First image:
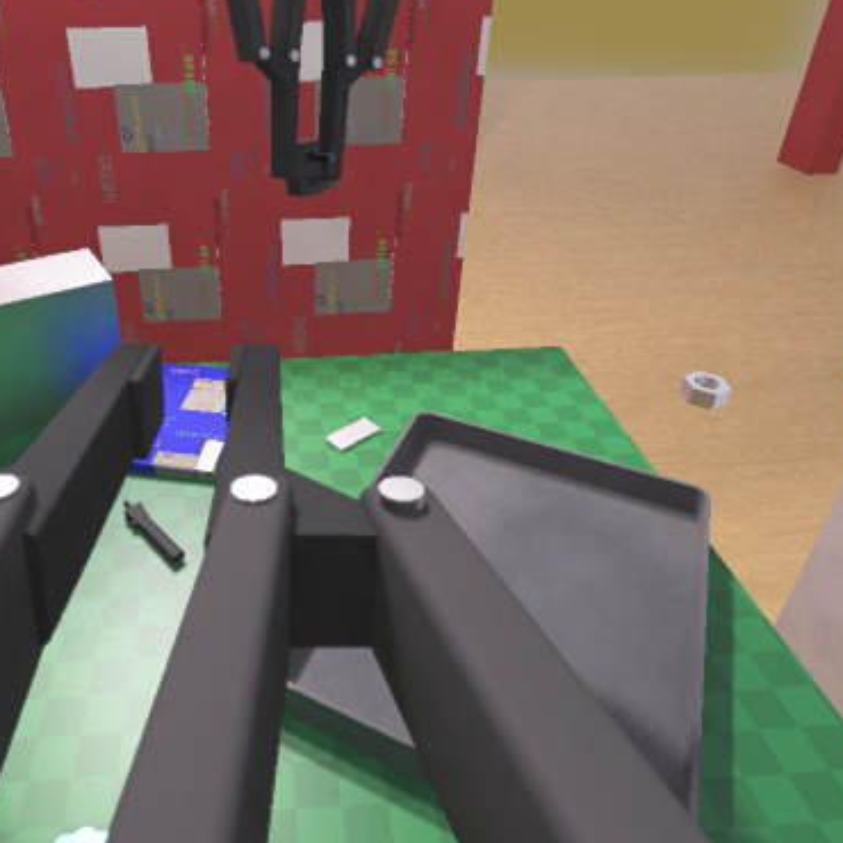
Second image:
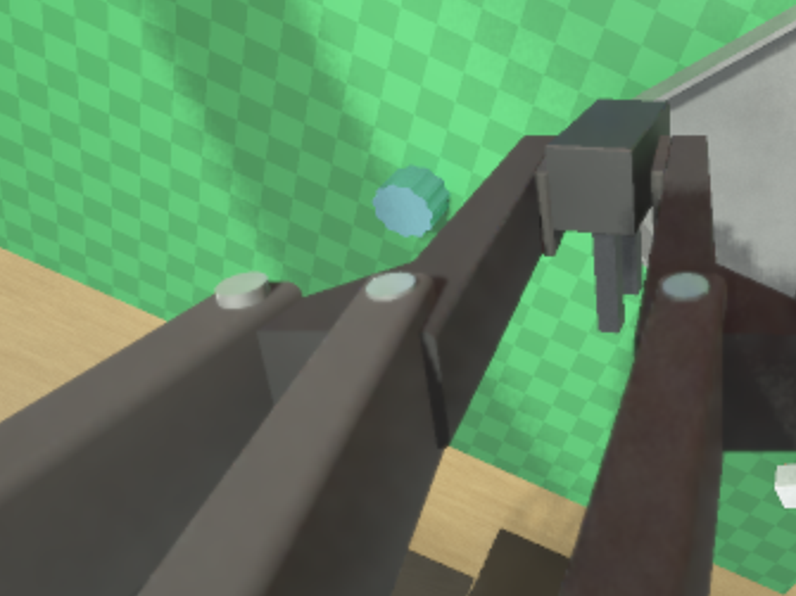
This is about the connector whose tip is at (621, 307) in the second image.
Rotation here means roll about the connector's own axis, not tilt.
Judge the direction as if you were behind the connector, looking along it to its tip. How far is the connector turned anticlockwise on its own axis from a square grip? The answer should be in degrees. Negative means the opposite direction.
-9

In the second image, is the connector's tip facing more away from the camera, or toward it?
away
